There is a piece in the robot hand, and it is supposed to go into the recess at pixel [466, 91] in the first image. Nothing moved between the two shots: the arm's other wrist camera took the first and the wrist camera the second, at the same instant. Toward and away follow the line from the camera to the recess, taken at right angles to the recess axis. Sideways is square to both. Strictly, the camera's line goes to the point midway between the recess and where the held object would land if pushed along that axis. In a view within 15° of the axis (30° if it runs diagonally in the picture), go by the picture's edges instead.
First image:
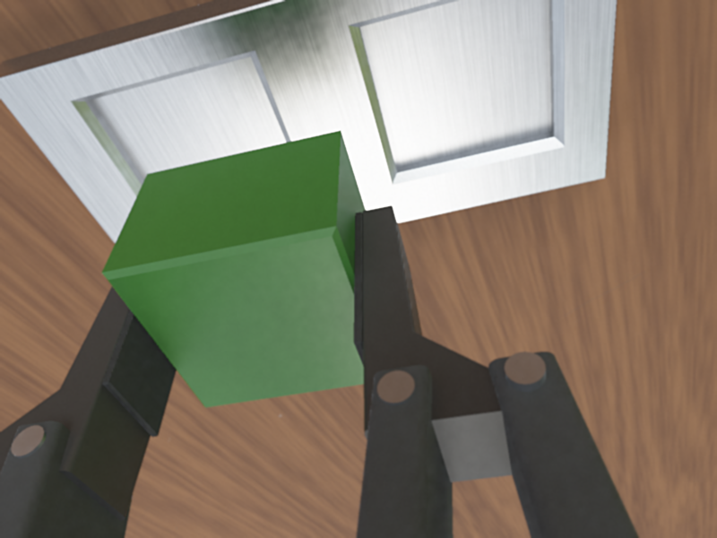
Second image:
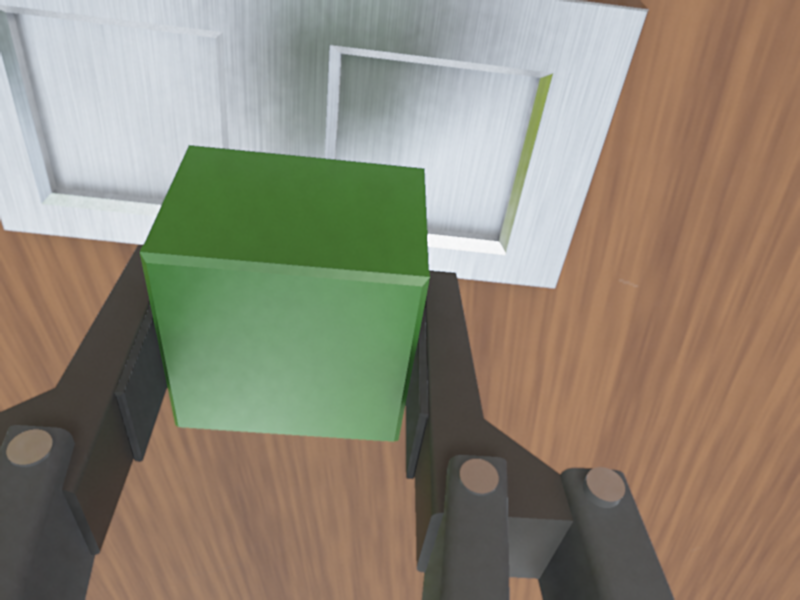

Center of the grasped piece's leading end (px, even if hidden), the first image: [277, 227]
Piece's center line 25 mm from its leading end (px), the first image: [261, 319]
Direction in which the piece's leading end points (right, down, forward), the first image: [0.00, -0.69, 0.73]
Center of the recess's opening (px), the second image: [123, 125]
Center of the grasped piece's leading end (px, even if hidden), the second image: [307, 244]
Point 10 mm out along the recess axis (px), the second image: [106, 147]
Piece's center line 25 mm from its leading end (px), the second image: [289, 347]
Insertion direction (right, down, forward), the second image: [0.03, -0.63, 0.77]
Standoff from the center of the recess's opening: 34.3 mm
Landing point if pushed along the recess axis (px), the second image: [328, 155]
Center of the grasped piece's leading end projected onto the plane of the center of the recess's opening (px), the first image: [284, 130]
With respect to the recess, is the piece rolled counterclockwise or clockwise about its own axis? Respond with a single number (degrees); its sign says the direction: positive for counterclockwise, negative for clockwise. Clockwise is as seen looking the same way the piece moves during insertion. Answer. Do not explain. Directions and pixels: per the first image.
0
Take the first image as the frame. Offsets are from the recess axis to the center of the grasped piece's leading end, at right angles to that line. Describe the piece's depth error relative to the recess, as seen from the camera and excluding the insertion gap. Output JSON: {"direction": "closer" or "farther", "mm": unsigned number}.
{"direction": "farther", "mm": 4.4}
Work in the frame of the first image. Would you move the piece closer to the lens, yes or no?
Yes
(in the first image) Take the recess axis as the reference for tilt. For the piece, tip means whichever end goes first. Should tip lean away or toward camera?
toward
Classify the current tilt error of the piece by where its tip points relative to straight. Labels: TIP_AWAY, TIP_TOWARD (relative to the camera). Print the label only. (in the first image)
TIP_AWAY
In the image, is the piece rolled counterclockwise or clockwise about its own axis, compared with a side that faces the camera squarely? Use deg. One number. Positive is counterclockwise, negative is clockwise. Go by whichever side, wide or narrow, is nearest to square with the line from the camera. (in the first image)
27
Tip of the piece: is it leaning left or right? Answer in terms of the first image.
Right.
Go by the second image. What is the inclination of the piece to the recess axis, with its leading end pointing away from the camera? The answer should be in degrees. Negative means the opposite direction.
-3
